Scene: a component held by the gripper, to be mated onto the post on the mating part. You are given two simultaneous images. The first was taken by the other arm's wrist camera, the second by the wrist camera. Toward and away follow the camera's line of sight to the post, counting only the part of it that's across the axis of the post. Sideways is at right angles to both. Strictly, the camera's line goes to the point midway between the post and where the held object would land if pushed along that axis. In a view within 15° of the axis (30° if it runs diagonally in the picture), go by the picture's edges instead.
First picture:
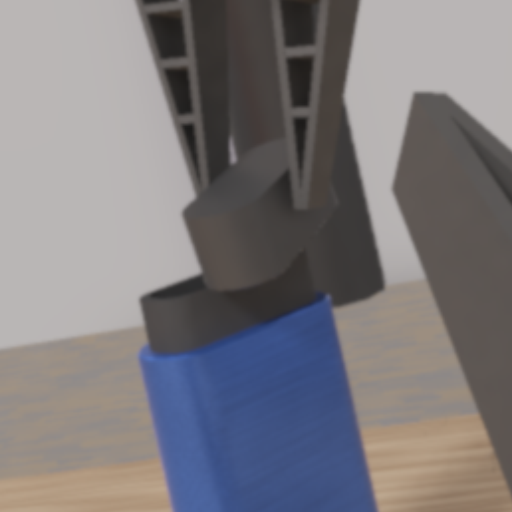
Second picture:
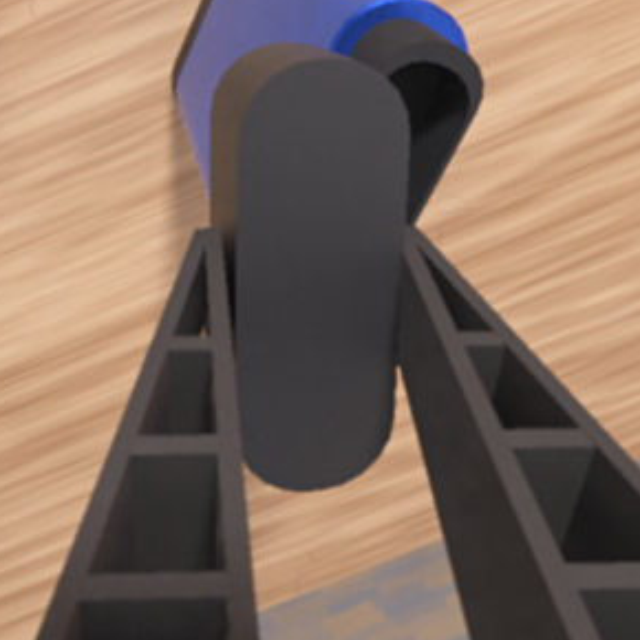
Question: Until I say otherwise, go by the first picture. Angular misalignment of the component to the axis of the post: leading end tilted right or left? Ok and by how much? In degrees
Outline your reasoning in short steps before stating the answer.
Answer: Leading end at (274, 242)
10 mm back along its center line: (261, 202)
If it were straight, that would be at (265, 200)
The difference has a component of 4.7 px left
At about 4.34 px/mm, that's 4.7 / 4.34 = 1.1 mm
Its back end leans asin(1.1 / 10) = 6° that way, so its leading end points right
=> Right, 6°

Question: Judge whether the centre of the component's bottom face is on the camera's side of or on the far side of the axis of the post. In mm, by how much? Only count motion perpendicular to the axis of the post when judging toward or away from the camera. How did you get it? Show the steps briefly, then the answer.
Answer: The first picture: leading end at (274, 242), post at (224, 273)
The second picture: leading end at (282, 239), post at (370, 202)
Let g be the gap along the axis, d the offset away from the first picture's camera, and s the offset to the right in the first picture
s ≈ 13.1 mm
In the first picture it looks 4.6 mm out along the axis: 0.98 g + 0.2 d = 4.6
In the second picture it looks -2.4 mm out along the axis: 0.52 g + 0.84 d - 0.13 s = -2.4
Solving: g = 5.6 mm, d = -4.3 mm
=> Camera's side, 4.3 mm

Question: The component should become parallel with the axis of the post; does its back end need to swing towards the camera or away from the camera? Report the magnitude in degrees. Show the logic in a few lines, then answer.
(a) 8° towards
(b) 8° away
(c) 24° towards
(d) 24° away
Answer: If it were straight, the component would be seen about 80° from end-on
It's seen about 72° from end-on
Its back end leans 80 - 72 = 8° towards the camera, so its leading end points away from the camera
=> b

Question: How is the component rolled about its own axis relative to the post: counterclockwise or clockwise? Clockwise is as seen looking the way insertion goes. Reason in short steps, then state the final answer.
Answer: Across its leading end, its midline runs from (238, 247) to (313, 237)
Matched to the post, that would run from (246, 240) to (305, 244)
So it's rolled about 22° counterclockwise
=> Counterclockwise
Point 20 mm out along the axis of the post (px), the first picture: (205, 190)
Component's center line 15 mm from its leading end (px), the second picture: (315, 280)
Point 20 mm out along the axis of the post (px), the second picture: (422, 275)
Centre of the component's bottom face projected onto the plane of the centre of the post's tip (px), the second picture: (273, 220)
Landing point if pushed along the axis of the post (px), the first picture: (280, 266)

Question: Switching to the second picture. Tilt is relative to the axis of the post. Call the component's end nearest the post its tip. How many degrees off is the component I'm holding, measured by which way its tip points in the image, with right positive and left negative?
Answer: -7°

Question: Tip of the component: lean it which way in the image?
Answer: Right
